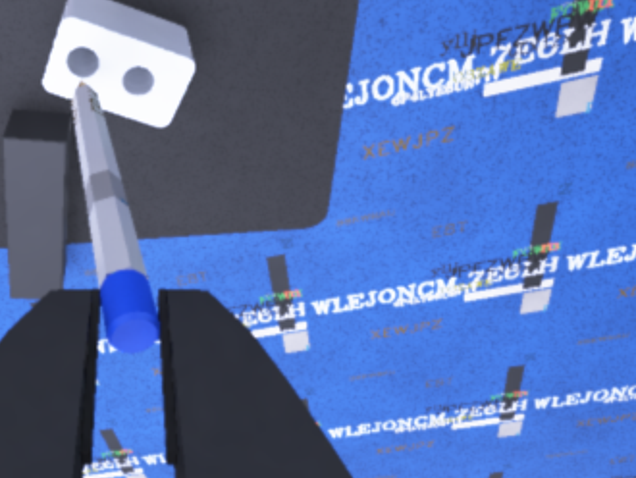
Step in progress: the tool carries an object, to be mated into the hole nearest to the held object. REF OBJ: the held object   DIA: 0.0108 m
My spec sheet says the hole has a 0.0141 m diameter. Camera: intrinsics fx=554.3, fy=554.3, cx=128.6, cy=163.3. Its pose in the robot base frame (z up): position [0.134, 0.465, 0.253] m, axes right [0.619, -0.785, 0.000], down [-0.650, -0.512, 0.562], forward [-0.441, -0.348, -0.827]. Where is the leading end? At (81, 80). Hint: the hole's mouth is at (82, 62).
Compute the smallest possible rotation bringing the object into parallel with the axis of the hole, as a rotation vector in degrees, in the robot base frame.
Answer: [-3, -10, 0]
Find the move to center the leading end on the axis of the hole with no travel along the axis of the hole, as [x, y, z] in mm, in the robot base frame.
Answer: [6.3, 3.9, 0.0]
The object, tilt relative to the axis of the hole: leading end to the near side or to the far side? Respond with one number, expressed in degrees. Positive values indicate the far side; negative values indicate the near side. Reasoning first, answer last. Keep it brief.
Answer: Leading end at (81, 80)
50 mm back along its center line: (91, 129)
If it were straight, that would be at (70, 143)
The difference has a component of 15.8 px to the near side
At about 2.47 px/mm, that's 15.8 / 2.47 = 6.4 mm
Its tail end leans asin(6.4 / 50) = 7° that way, so its leading end points to the far side
Answer: 7
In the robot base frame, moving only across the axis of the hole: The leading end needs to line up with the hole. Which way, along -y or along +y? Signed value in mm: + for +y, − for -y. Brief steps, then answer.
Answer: Move right ≈ -0.6 mm, along [0.45, -0.89, 0.00]
Move to the far side ≈ -7.4 mm, along [-0.89, -0.45, 0.00]
y: -0.6 × -0.89 + -7.4 × -0.45 = 3.9 mm
Answer: 3.9
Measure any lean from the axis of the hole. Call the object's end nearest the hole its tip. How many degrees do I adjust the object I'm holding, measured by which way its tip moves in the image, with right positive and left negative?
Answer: 7°
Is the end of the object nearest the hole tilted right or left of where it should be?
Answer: left
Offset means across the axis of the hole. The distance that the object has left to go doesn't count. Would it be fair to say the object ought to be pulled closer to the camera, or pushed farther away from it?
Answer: pulled
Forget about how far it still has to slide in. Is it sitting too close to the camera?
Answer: No
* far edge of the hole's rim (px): (80, 77)
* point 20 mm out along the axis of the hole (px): (79, 84)
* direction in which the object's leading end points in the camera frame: [-0.15, -0.47, 0.87]
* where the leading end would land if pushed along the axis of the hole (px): (81, 79)
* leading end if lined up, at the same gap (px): (82, 64)
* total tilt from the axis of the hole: 10 deg
